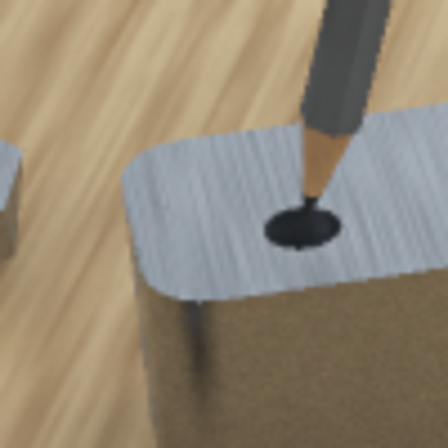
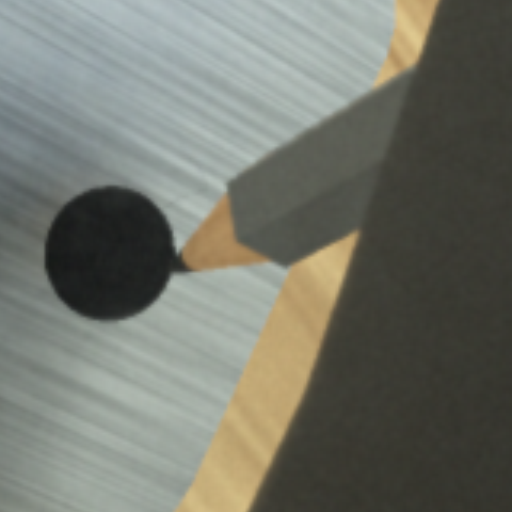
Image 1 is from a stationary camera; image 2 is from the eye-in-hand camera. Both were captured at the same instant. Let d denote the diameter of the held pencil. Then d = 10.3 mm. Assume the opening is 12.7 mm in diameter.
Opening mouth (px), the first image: x=302, y=228
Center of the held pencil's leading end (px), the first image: x=306, y=216
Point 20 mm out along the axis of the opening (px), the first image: x=292, y=122
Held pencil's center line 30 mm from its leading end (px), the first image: x=346, y=54
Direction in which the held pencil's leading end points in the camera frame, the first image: [-0.25, 0.80, 0.54]
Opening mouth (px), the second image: x=111, y=253
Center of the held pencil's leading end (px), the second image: x=173, y=268
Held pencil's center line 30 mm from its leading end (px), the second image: x=354, y=165
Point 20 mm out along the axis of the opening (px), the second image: x=194, y=244
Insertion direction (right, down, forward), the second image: [-0.58, 0.14, 0.80]
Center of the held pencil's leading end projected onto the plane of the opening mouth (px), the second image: x=153, y=270
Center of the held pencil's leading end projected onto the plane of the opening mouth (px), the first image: x=309, y=242

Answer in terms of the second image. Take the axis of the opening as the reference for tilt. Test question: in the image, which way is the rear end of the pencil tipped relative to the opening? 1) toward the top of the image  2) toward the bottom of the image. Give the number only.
1

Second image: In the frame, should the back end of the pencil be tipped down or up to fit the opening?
down

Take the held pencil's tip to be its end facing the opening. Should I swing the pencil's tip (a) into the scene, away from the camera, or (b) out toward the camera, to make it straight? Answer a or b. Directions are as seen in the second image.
a

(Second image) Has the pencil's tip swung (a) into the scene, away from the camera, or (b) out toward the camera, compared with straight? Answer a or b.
b

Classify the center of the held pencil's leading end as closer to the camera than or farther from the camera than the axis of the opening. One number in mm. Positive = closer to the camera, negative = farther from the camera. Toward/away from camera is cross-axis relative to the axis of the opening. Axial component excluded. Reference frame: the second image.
-4.0

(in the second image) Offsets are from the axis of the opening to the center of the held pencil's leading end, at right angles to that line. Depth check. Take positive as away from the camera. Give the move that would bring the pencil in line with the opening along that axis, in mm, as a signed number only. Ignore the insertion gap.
-4.0

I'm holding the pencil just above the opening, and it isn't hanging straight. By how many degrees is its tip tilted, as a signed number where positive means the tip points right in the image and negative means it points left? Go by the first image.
-16°

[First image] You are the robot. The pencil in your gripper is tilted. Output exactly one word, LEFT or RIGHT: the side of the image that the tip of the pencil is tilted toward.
LEFT
